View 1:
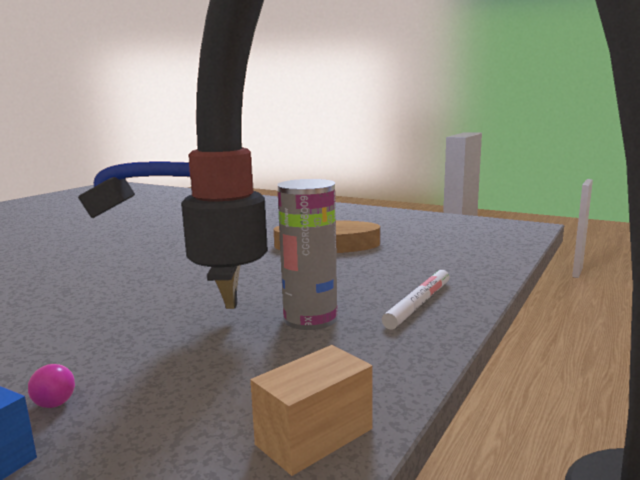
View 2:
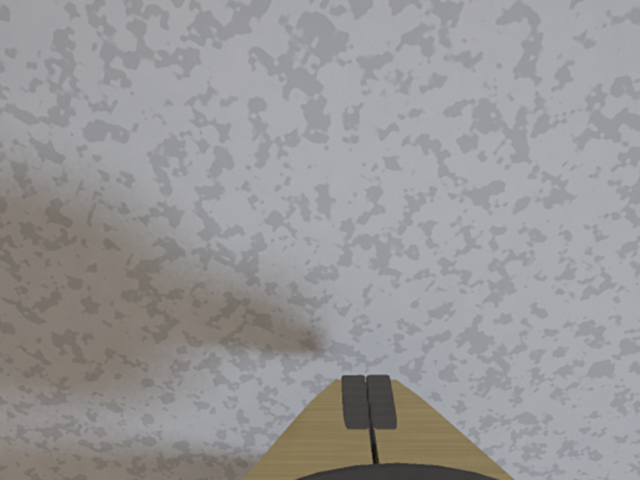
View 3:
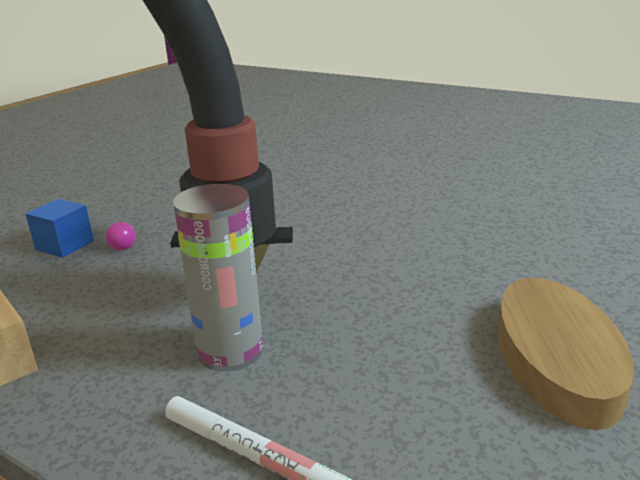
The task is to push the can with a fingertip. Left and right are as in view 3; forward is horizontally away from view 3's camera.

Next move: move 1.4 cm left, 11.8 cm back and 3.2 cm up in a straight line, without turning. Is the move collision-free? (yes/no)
no
